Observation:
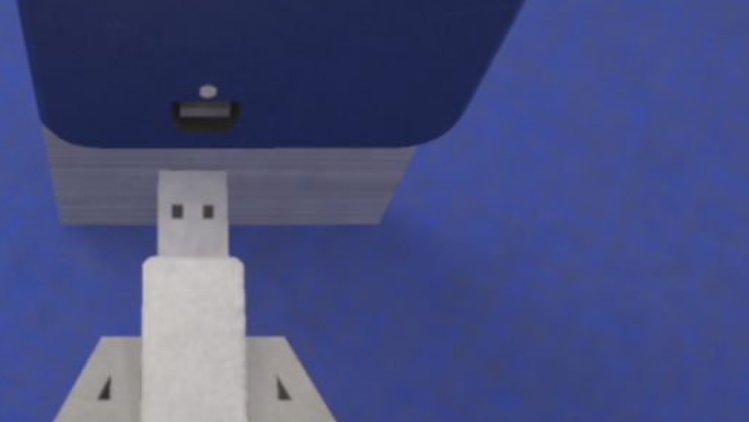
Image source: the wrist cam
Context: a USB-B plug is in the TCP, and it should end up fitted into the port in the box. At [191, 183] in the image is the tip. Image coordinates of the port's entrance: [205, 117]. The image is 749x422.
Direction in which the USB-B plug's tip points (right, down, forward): [0.01, -0.91, 0.42]
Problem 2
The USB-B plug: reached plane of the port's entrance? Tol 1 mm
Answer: No
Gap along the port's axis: 12.1 mm
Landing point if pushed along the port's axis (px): [189, 95]
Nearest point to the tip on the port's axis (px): [207, 202]
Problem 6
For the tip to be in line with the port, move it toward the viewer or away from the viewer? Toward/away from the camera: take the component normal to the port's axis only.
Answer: Away
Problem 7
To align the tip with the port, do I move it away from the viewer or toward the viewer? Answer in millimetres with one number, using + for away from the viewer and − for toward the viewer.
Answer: 5.6
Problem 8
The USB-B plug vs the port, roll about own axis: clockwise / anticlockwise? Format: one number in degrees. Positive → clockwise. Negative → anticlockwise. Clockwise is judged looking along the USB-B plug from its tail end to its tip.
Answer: 0
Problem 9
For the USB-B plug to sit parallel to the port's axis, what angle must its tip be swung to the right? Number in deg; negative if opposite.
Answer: -1
